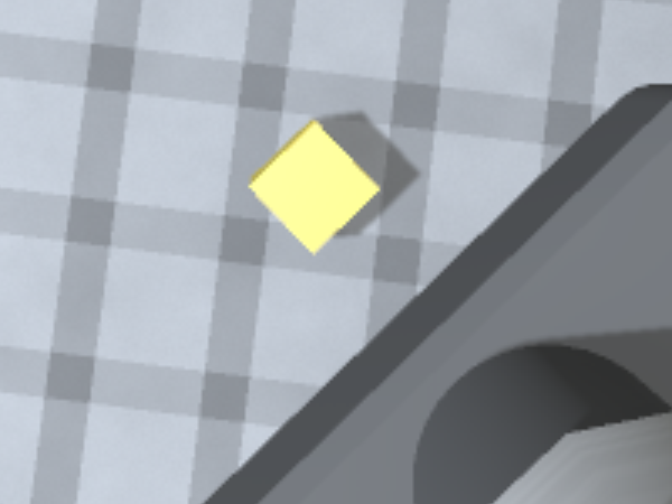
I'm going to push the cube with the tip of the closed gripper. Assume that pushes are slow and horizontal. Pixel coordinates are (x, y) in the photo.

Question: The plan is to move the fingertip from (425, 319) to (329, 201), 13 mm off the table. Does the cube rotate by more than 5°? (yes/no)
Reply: no
